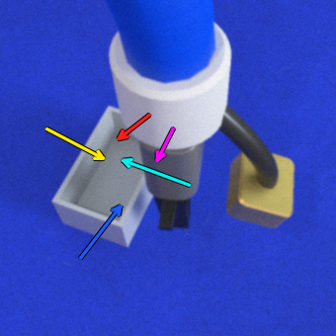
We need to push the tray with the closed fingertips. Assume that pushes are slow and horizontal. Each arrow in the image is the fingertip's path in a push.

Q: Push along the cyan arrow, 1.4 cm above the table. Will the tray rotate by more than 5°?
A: Yes
